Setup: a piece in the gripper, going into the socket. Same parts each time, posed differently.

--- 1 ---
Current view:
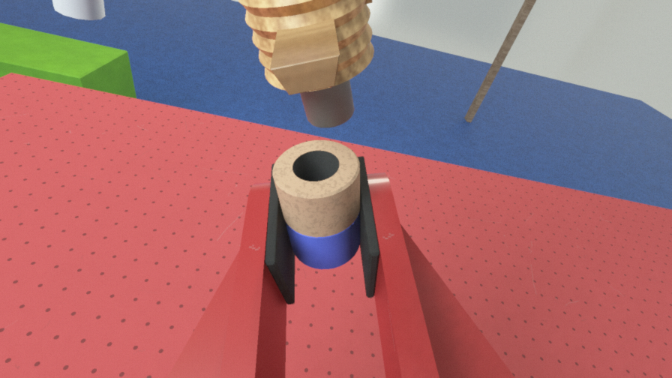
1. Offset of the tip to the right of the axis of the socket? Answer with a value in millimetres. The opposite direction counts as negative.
3.8

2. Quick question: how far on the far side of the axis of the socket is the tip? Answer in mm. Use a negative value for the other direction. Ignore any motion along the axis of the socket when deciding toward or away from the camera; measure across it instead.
4.1

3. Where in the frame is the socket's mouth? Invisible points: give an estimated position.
x=315, y=165

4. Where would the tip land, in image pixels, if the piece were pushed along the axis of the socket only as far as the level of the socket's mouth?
x=333, y=149

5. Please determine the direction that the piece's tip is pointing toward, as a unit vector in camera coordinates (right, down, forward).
[0.18, 0.69, 0.70]

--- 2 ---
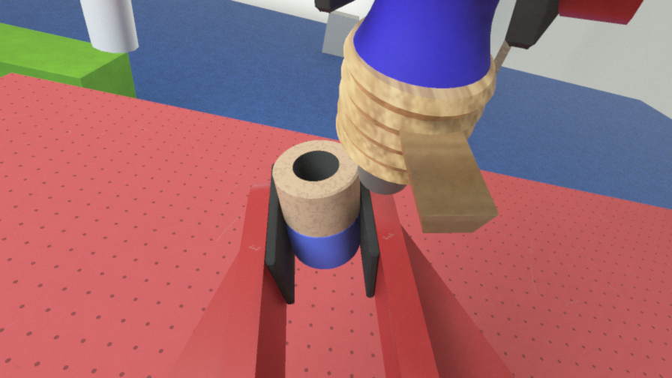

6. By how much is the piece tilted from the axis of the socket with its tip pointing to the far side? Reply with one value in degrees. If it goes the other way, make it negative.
7

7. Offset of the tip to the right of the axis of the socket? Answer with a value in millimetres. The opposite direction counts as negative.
11.9

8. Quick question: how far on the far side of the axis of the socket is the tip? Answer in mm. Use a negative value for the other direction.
-6.5

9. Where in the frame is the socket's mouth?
x=315, y=165

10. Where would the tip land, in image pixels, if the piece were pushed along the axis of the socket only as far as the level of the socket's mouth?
x=382, y=186

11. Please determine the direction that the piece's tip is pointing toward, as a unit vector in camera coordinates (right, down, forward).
[-0.08, 0.61, 0.79]

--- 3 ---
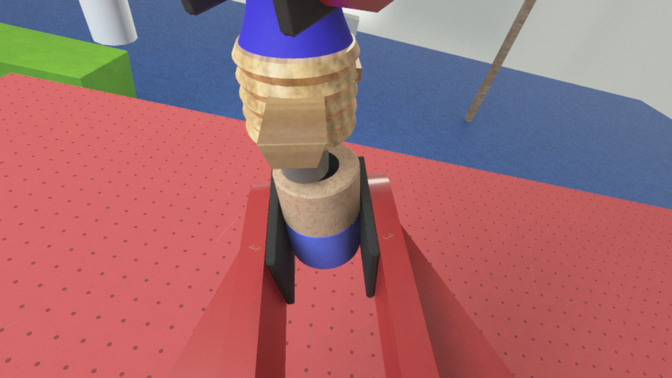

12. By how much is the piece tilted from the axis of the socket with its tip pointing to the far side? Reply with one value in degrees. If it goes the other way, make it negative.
-3

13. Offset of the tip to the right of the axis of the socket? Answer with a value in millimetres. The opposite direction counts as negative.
-2.1

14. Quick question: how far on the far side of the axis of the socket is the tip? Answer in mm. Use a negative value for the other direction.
-1.9

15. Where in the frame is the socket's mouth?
x=315, y=165

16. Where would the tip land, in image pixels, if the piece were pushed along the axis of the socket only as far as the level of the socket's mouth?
x=305, y=173

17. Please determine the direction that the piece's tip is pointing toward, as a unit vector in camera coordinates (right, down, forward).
[-0.01, 0.75, 0.66]

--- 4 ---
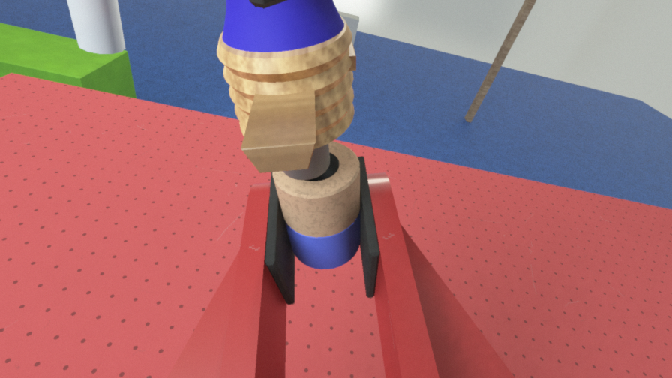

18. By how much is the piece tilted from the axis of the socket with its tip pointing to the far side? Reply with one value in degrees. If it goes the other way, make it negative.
-1

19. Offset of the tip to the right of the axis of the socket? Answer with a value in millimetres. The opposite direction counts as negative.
-1.8

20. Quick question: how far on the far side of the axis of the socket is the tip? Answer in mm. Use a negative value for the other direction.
-2.9

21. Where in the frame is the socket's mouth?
x=315, y=165

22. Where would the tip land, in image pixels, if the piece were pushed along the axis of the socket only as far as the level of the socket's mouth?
x=307, y=176

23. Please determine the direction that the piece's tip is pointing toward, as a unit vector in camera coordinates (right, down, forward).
[0.06, 0.72, 0.69]

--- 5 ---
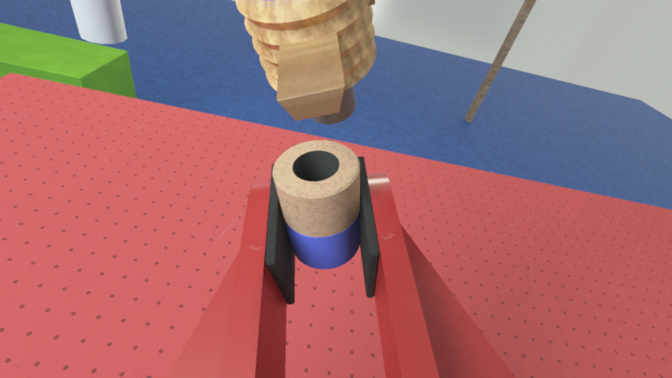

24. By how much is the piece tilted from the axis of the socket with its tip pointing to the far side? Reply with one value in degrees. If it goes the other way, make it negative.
8

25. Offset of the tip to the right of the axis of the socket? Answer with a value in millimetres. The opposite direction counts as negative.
4.2

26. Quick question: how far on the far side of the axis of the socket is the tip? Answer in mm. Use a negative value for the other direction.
4.9

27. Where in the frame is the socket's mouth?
x=315, y=165

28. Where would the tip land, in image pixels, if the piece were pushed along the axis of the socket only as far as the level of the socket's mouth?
x=335, y=147

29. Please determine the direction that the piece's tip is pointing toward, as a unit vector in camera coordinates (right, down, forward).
[0.19, 0.58, 0.79]

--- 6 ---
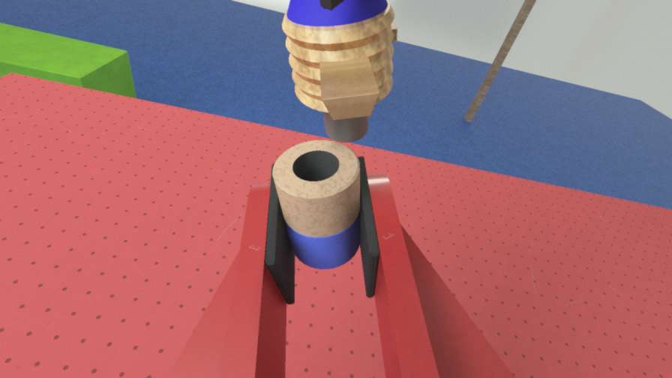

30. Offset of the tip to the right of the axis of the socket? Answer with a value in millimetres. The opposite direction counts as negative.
6.8

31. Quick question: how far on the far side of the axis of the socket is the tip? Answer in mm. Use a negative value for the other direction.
7.9

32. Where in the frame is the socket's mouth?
x=315, y=165

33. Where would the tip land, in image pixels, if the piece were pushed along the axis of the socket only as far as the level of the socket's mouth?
x=347, y=137

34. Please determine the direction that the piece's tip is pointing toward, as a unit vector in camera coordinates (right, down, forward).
[0.10, 0.70, 0.70]

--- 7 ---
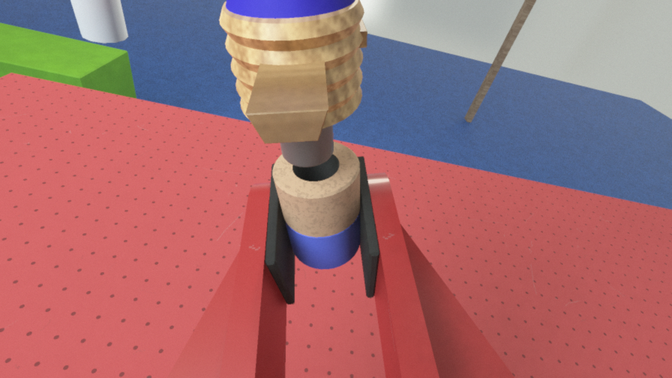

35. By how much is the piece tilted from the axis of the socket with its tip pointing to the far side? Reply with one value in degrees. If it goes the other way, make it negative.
-2

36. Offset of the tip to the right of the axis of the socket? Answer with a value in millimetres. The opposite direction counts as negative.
-1.0

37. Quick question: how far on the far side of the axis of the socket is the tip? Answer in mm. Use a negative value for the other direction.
-3.6

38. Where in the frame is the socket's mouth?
x=315, y=165

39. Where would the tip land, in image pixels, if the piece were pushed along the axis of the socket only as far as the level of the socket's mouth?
x=312, y=178

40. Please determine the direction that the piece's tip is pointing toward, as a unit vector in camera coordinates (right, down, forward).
[0.03, 0.74, 0.68]

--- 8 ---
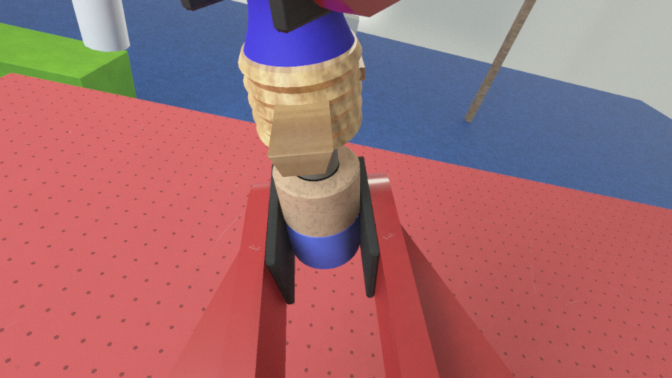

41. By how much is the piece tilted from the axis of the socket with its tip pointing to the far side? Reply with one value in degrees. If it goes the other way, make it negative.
0

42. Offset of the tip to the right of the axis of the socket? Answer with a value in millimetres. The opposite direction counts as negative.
0.0

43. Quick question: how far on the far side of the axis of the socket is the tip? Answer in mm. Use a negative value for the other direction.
0.0

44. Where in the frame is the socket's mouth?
x=315, y=165

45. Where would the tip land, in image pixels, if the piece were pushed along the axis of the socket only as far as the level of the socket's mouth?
x=315, y=165

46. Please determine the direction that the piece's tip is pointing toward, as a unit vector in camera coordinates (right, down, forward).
[0.06, 0.71, 0.70]
